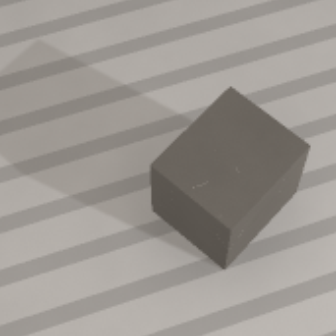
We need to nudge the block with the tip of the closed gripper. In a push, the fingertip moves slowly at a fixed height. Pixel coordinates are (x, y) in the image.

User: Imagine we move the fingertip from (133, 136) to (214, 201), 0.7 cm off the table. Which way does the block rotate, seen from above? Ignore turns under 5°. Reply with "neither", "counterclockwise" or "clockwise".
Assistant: counterclockwise
